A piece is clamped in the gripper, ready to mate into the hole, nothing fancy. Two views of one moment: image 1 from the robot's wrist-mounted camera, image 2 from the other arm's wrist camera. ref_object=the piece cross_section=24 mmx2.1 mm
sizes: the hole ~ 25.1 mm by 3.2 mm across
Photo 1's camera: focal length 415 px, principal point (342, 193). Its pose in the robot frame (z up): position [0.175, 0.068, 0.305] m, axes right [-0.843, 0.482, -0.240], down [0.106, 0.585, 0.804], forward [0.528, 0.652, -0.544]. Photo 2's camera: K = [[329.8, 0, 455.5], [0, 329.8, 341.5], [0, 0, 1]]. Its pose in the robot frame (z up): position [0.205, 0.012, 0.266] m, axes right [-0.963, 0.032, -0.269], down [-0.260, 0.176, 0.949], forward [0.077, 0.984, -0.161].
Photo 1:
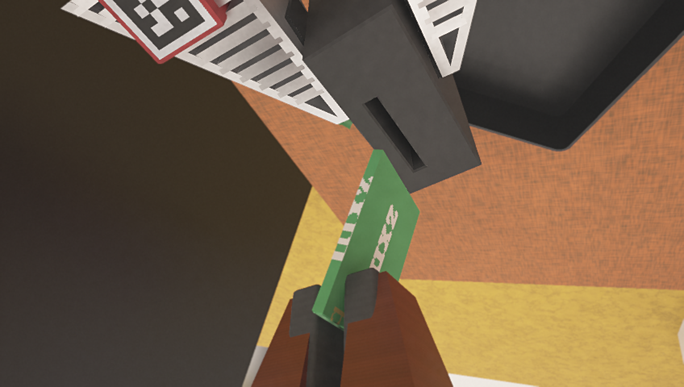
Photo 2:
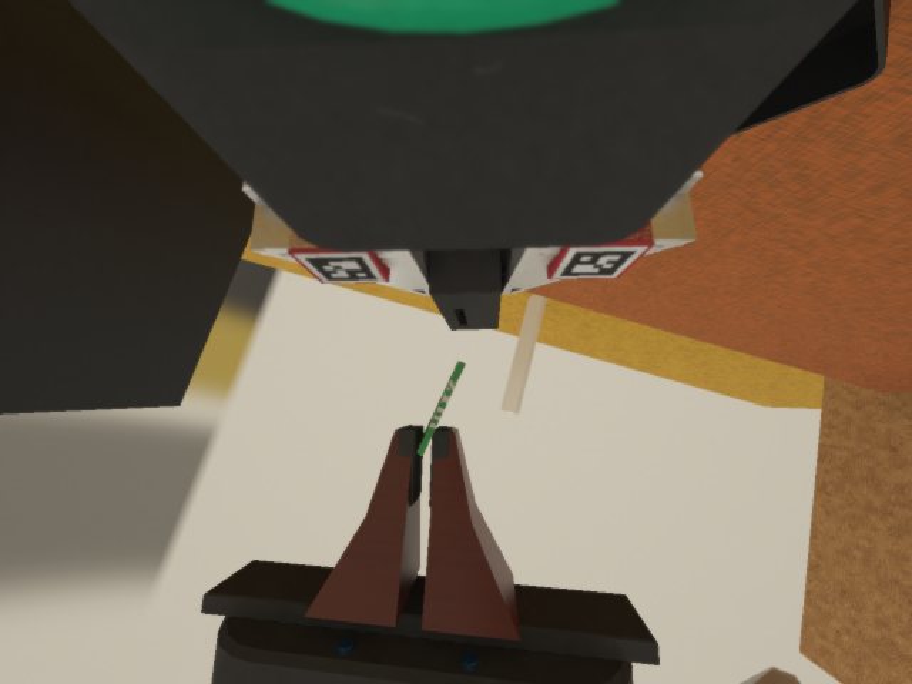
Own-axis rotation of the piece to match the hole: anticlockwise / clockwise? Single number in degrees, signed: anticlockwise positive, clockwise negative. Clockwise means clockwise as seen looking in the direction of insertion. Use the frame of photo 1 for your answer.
9.2

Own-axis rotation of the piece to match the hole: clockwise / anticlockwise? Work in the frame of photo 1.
anticlockwise

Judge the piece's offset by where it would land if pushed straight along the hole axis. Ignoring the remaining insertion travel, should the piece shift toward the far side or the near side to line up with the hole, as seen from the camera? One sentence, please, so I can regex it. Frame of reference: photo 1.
It should shift toward the far side.

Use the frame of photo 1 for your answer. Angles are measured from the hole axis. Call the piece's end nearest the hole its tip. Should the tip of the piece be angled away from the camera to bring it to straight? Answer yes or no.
yes

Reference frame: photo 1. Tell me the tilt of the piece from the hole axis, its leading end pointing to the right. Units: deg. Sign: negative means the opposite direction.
23.0

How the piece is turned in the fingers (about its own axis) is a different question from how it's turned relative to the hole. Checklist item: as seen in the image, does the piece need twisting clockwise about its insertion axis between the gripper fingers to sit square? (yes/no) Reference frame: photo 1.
No

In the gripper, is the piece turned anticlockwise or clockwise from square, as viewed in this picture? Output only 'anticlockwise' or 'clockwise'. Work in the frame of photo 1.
clockwise
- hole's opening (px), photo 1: (397, 137)
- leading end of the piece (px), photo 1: (399, 182)
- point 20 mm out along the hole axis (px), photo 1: (405, 200)
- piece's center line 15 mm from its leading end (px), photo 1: (377, 247)
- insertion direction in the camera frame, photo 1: [0.00, -0.74, 0.67]
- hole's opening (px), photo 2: (461, 318)
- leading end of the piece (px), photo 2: (461, 362)
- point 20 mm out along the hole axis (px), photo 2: (462, 372)
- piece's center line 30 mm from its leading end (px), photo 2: (425, 439)
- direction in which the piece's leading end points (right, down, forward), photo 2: [0.43, -0.90, 0.07]
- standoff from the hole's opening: 17 mm
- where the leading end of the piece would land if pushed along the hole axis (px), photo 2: (461, 317)
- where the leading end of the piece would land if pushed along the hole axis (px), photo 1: (392, 131)

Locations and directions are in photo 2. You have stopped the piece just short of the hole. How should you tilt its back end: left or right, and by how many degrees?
Right, 25.7°

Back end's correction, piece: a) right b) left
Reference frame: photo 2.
a

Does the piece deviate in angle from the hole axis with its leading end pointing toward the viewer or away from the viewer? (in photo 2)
toward

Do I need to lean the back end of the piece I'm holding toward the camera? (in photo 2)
Yes.
